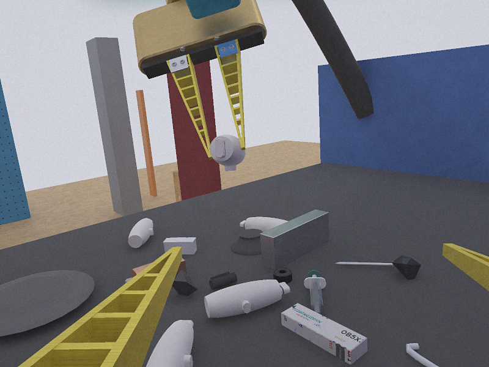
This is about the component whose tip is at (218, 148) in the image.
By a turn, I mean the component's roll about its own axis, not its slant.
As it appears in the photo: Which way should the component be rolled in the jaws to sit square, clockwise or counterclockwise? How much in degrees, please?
Counterclockwise, 13.3 degrees
